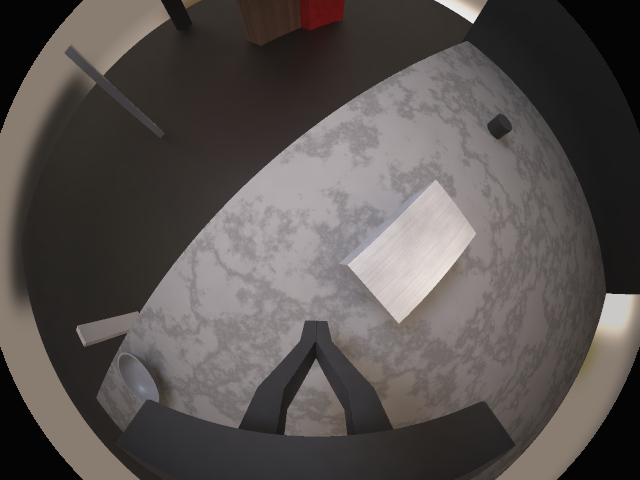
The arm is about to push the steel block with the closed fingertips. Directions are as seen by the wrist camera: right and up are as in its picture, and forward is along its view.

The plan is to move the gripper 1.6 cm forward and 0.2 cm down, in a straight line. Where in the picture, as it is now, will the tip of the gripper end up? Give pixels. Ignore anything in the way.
(316, 323)

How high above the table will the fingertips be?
3.1 cm

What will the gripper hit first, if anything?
Nothing
